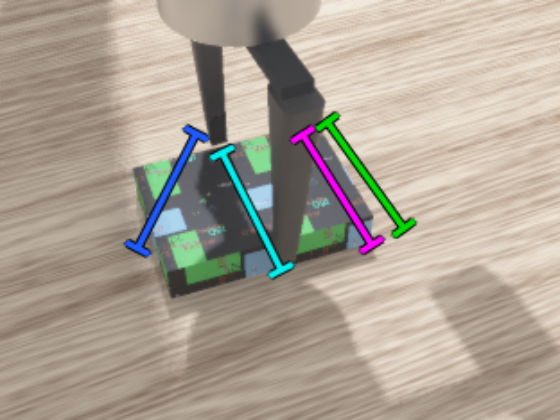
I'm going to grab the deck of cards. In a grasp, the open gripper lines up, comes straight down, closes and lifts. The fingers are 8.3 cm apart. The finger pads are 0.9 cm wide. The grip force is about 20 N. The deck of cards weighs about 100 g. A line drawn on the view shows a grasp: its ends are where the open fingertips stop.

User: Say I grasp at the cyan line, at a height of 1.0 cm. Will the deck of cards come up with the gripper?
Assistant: Yes
